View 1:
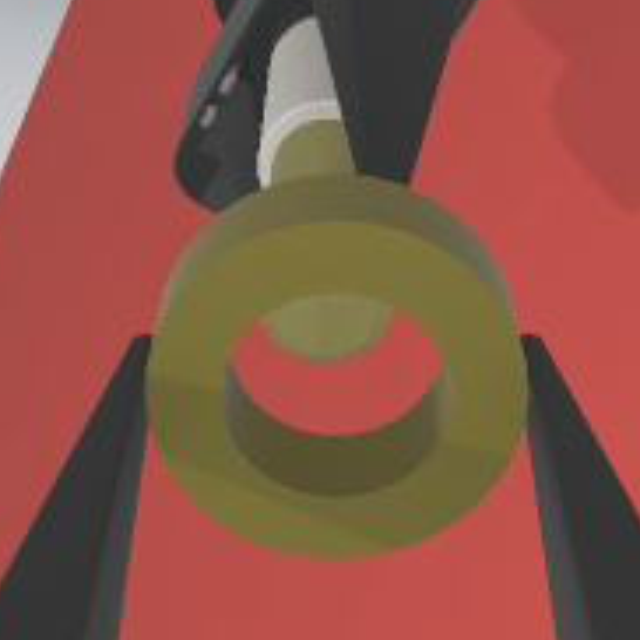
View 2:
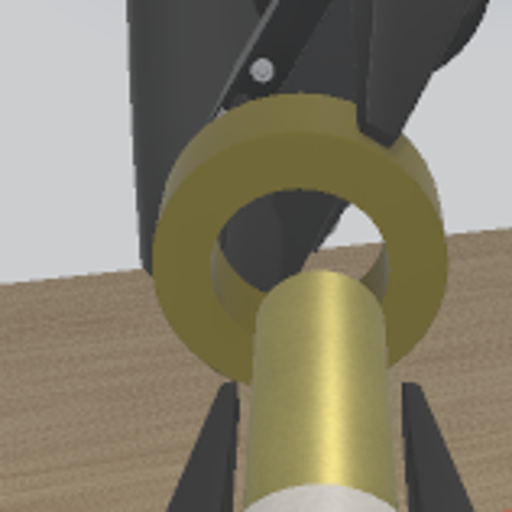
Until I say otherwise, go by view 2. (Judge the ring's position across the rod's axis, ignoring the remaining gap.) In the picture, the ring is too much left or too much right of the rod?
Too much left
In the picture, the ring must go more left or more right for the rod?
More right
